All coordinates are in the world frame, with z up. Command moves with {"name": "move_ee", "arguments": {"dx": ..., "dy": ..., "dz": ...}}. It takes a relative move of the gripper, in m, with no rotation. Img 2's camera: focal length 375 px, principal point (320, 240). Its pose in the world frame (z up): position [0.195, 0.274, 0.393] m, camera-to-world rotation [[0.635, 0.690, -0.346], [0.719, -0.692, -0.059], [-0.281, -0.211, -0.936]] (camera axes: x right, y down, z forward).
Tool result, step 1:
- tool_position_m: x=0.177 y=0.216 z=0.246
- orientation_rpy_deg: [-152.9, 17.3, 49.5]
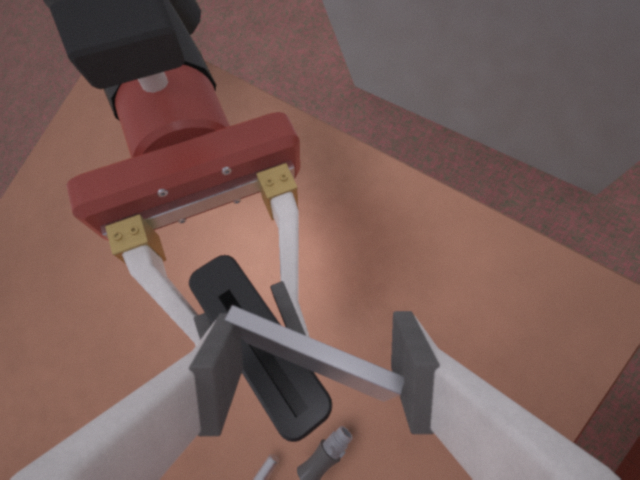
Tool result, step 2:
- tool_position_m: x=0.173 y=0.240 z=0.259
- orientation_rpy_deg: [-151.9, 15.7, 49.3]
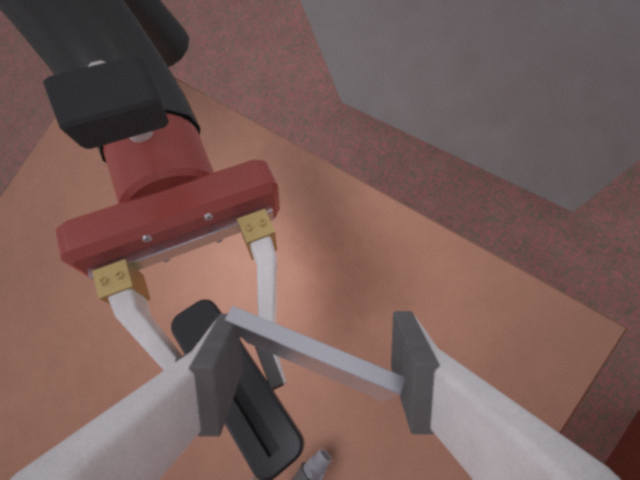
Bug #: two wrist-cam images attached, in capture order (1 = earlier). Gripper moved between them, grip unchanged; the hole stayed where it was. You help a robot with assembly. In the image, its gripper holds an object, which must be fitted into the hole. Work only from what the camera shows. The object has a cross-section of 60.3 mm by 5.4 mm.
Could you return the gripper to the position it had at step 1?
{"name": "move_ee", "arguments": {"dx": 0.004, "dy": -0.024, "dz": -0.013}}
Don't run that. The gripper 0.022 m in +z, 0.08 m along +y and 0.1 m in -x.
{"name": "move_ee", "arguments": {"dx": -0.100, "dy": 0.080, "dz": 0.022}}
